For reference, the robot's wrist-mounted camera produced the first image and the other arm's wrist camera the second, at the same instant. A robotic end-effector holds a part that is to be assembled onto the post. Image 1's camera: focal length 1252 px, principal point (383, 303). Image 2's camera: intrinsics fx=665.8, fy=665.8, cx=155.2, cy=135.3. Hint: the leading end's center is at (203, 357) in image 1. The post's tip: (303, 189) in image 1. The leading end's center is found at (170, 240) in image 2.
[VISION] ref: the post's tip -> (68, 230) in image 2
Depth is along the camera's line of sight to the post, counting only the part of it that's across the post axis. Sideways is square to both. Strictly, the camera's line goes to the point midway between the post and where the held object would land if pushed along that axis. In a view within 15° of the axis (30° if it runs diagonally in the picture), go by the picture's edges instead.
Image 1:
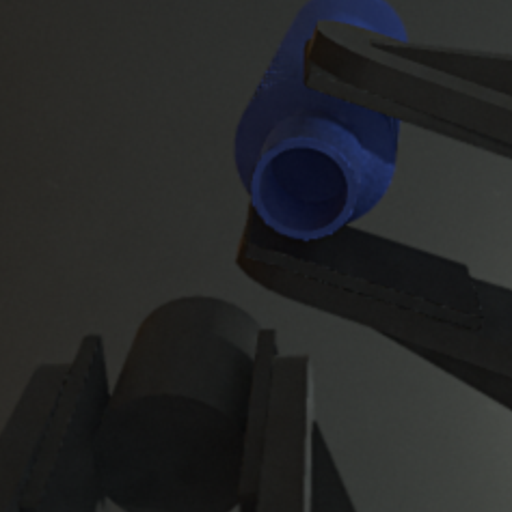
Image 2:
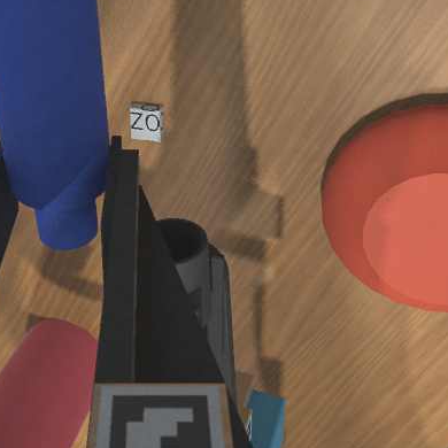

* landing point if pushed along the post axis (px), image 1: (213, 331)
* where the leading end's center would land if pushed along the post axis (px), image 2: (169, 214)

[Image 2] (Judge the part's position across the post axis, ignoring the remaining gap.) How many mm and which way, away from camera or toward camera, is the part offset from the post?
3 mm away from the camera.

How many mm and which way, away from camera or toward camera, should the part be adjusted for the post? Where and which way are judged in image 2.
3 mm toward the camera.
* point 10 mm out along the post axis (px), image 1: (295, 214)

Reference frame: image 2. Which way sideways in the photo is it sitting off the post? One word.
right

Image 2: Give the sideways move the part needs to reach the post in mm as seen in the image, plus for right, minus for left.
-26 mm

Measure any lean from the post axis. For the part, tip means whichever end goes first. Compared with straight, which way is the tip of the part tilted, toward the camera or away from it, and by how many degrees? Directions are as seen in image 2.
Away from the camera, 2.7°

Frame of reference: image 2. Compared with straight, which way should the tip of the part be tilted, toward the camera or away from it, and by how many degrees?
Toward the camera, 2.7°
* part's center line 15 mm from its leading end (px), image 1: (186, 415)
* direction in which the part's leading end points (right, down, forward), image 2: [-0.08, -0.86, -0.50]

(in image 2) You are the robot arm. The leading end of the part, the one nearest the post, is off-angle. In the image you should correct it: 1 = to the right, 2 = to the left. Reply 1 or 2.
1

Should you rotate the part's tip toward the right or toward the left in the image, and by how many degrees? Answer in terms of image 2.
Toward the right, 2.4°

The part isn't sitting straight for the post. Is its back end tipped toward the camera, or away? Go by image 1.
Away

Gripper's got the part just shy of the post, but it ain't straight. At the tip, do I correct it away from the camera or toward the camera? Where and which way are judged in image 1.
Away
